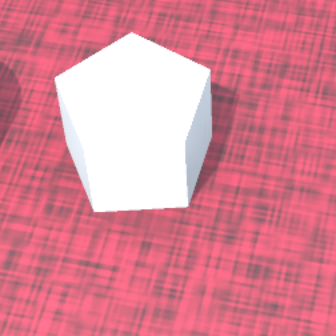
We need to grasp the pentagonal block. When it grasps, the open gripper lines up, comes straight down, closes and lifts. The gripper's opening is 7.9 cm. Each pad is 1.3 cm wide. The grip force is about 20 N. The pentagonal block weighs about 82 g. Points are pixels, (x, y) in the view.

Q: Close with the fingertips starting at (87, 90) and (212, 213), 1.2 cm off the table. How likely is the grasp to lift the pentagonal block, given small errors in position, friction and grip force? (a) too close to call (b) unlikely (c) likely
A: c
